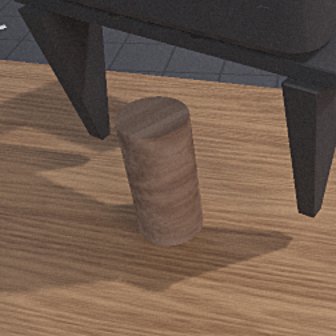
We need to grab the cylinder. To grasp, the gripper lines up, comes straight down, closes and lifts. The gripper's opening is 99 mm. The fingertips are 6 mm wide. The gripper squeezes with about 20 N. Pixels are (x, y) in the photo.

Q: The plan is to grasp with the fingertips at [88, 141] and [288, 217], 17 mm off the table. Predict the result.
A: It's held firmly, and lifts cleanly.
